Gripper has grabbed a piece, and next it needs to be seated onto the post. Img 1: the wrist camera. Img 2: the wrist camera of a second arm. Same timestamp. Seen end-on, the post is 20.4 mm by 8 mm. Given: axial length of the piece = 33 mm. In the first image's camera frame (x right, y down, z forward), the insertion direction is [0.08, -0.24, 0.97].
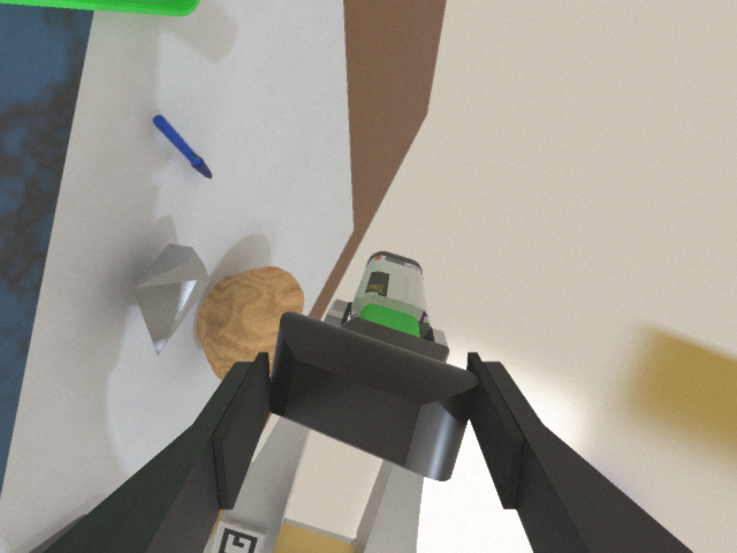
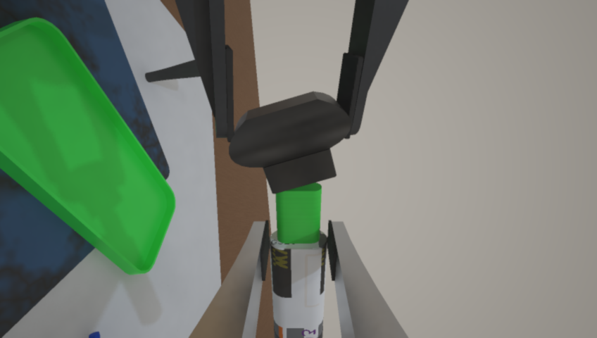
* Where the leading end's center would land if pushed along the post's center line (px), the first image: x=394, y=351

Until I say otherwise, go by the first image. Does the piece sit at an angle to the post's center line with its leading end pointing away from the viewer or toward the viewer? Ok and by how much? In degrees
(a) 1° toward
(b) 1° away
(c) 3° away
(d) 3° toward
c

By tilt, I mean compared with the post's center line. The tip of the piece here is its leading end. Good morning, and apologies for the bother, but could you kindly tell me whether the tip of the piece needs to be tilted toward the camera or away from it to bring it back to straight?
Toward

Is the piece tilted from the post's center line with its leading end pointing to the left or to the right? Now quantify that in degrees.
Right, 15°

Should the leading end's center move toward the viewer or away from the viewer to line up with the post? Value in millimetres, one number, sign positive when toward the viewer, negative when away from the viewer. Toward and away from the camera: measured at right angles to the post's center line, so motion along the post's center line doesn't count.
-1.0

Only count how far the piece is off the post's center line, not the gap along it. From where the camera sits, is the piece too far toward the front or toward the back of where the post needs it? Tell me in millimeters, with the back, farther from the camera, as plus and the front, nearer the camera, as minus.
-1.0 mm
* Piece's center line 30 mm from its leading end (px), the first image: x=353, y=404

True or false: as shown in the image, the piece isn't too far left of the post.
True

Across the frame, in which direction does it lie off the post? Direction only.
right
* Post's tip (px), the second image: x=298, y=186
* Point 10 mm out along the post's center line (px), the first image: x=384, y=369
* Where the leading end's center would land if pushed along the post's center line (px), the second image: x=302, y=184
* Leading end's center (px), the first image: x=394, y=356
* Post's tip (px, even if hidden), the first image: x=386, y=354

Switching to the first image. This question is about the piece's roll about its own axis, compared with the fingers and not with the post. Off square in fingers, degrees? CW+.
+13°

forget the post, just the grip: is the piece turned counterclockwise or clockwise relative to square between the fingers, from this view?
clockwise
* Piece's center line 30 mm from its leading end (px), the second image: x=283, y=112
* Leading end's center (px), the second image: x=302, y=177

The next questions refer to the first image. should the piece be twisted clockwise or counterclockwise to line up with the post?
clockwise

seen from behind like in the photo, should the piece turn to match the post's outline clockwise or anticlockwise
clockwise
